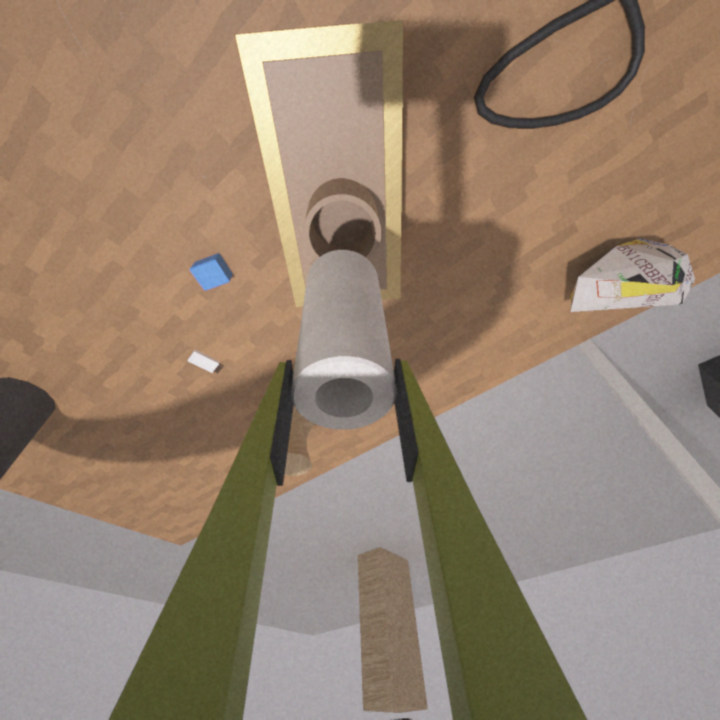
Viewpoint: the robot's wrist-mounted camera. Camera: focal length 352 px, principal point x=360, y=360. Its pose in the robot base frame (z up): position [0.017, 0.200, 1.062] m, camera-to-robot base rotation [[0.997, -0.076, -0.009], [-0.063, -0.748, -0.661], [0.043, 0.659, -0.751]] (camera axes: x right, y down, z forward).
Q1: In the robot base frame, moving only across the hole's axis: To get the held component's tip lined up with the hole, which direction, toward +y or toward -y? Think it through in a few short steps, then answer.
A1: Move to the right ≈ 0.2 mm, along [1.00, -0.08, 0.00]
Move further from the camera ≈ -12.4 mm, along [-0.08, -1.00, 0.00]
y: 0.2 × -0.08 + -12.4 × -1.0 = 12.4 mm
Answer: +y
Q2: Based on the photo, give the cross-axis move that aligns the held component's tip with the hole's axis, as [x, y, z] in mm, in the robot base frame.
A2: [1.2, 12.3, 0.0]
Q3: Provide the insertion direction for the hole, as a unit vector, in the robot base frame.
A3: [0.00, 0.00, -1.00]
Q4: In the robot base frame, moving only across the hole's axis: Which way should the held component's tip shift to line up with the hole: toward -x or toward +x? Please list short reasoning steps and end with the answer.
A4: Move to the right ≈ 0.2 mm, along [1.00, -0.08, 0.00]
Move further from the camera ≈ -12.4 mm, along [-0.08, -1.00, 0.00]
x: 0.2 × 1.0 + -12.4 × -0.08 = 1.2 mm
Answer: +x
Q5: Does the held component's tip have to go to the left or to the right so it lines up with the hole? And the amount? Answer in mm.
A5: 0.2 mm right
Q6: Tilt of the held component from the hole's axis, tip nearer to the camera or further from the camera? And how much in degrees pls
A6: 0 degrees
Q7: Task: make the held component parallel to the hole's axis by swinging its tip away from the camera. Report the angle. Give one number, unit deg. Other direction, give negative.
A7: 0
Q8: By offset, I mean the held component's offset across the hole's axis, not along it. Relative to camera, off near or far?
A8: Far
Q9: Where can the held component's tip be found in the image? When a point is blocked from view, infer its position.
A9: x=342, y=283
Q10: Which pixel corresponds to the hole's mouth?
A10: x=342, y=235
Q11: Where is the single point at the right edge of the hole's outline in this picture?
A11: x=375, y=235
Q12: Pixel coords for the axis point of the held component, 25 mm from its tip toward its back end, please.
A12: x=343, y=311
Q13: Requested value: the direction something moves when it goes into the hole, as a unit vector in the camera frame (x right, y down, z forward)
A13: [-0.04, -0.66, 0.75]
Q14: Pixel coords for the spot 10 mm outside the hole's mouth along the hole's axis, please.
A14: x=342, y=242
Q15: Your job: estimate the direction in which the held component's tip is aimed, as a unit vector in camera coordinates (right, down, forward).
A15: [-0.04, -0.66, 0.75]
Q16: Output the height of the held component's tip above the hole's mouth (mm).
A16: 31.7
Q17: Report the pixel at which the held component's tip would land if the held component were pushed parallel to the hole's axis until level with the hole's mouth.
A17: x=342, y=256
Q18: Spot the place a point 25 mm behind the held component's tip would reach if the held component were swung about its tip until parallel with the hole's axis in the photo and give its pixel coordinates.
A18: x=343, y=311
